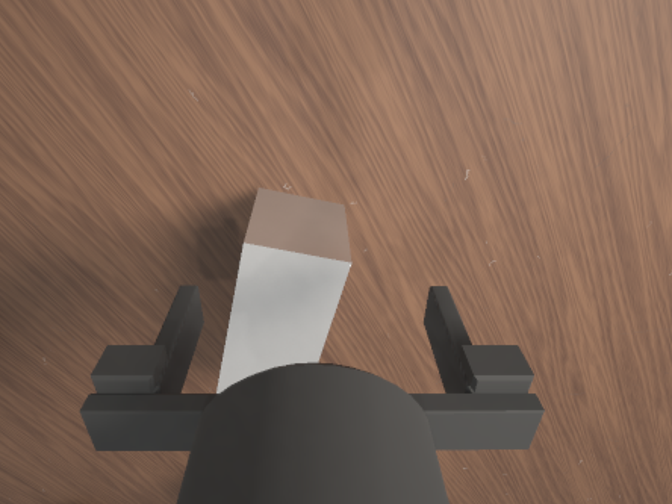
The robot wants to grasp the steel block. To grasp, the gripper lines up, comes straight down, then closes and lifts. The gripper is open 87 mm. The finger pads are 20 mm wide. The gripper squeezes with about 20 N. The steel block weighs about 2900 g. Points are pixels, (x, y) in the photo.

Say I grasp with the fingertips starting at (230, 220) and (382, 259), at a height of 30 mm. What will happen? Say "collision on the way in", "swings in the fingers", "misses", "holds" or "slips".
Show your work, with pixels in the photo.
Way in: clear.
The fingers overlap it by 27 mm from their tips.
Width at the pads: 52 mm
Once gripped, the pads press on it head-on.
Weight: about 2900 g
Center of mass: (279, 306), 55 mm horizontally from the middle of where it's gripped
That's more twist than the pads can resist.
Answer: swings in the fingers
